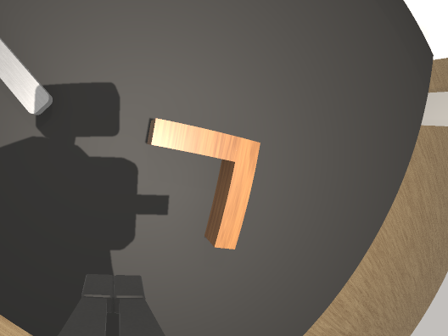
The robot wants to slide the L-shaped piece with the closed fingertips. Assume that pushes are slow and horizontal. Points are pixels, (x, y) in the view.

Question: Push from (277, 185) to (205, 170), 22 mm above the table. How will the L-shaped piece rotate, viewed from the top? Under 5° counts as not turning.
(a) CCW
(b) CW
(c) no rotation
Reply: c
